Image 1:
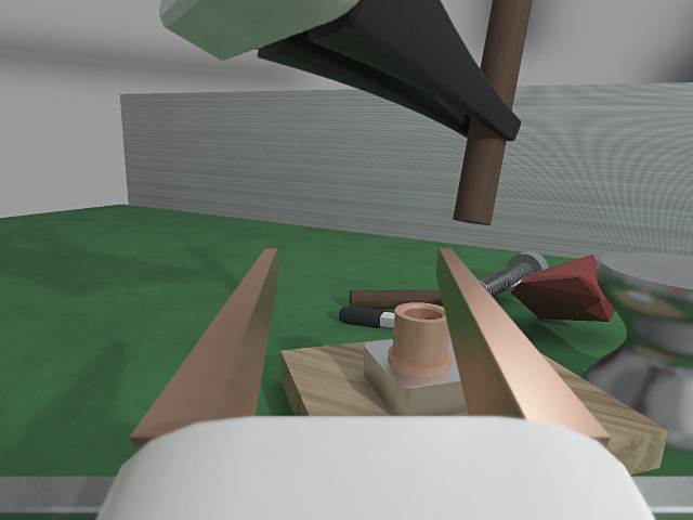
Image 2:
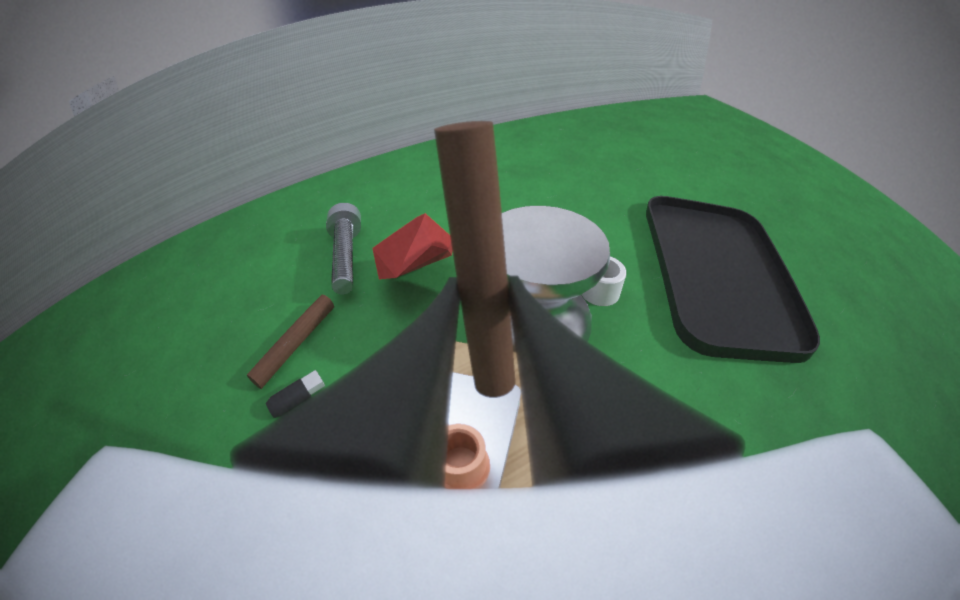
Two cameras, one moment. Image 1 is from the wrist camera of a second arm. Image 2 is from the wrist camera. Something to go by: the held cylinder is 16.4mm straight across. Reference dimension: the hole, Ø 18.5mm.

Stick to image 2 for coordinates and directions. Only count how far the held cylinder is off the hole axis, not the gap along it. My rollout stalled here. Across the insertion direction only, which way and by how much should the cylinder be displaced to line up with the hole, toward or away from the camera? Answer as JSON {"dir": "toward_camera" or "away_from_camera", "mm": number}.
{"dir": "toward_camera", "mm": 7}

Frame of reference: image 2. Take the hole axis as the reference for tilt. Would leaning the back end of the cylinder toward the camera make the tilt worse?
No

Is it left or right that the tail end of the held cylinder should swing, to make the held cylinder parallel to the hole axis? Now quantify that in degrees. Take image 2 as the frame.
right, 3.9 degrees

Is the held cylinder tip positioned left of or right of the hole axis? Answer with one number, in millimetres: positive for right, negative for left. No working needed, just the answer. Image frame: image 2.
18
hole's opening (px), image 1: (423, 311)
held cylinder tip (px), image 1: (471, 222)
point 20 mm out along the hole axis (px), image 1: (426, 272)
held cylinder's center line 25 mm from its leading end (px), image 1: (481, 165)
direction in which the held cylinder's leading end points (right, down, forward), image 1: [-0.17, 0.98, 0.05]
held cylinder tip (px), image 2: (494, 382)
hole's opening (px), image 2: (457, 447)
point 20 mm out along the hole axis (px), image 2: (454, 430)
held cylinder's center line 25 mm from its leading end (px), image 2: (488, 333)
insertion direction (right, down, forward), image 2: [0.02, 0.70, 0.71]
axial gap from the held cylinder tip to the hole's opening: 46 mm
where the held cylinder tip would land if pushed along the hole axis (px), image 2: (494, 432)
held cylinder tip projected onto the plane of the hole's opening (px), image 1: (461, 321)
